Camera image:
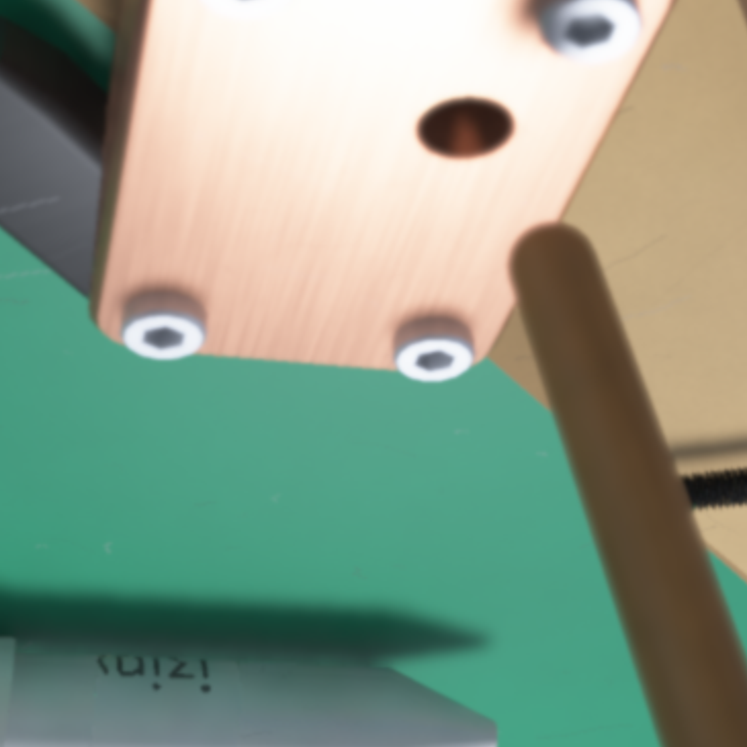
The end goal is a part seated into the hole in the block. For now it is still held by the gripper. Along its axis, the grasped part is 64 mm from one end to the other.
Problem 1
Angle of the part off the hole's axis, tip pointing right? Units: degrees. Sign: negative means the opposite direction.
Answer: -10
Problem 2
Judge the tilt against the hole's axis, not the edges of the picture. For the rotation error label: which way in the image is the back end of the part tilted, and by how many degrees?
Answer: Right, 10°
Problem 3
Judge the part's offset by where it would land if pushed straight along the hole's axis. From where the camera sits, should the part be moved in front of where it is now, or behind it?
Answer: behind
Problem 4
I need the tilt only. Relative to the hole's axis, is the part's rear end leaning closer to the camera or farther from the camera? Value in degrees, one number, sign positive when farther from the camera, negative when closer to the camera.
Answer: 0
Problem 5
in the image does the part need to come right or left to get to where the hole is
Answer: left
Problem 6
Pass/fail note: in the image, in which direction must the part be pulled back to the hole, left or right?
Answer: Left
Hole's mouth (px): (465, 128)
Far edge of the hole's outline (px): (469, 160)
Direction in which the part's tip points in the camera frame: [-0.24, -0.74, 0.63]
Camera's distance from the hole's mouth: 10.3 cm
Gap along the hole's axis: 10 mm
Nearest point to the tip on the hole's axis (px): (476, 248)
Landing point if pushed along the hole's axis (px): (525, 111)
